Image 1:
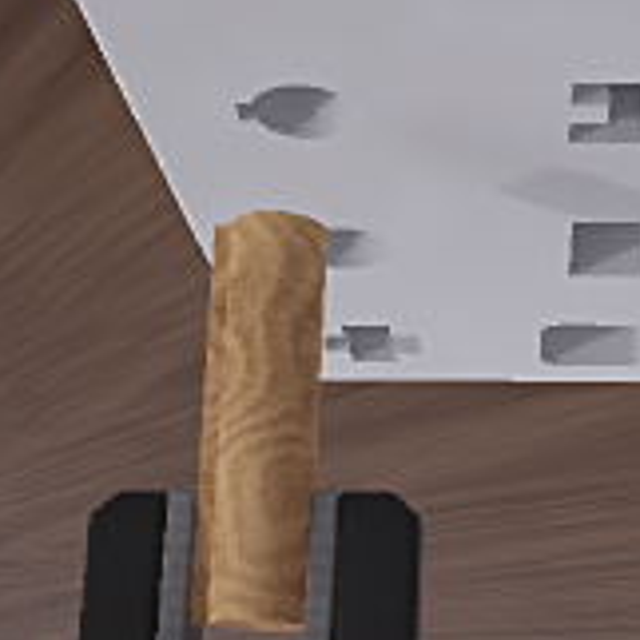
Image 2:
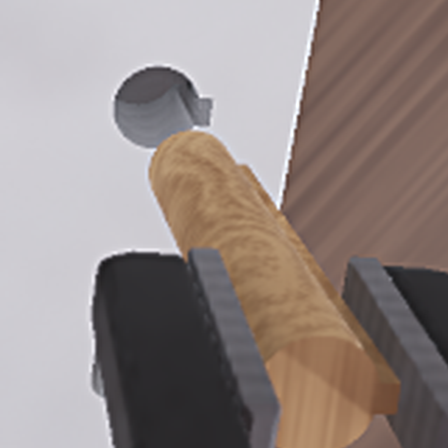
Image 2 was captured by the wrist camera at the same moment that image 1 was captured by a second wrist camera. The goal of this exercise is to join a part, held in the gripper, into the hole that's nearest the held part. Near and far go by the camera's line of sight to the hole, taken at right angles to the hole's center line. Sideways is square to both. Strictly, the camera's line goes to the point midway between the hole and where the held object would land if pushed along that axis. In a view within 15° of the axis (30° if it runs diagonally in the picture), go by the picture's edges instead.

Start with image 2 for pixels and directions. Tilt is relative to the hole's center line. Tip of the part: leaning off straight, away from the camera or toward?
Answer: Away
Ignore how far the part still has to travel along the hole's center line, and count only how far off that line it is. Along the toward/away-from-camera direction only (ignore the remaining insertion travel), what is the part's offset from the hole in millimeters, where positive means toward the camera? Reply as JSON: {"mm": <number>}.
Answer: {"mm": -1.8}
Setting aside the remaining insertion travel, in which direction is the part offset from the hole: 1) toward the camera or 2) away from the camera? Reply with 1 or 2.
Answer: 2
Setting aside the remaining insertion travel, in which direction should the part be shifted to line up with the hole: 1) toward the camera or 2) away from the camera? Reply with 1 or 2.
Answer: 1
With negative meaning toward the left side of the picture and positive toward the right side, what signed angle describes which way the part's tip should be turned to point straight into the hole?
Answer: +3°
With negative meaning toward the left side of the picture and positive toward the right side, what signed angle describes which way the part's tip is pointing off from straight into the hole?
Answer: -3°
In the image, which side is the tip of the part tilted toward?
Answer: Left
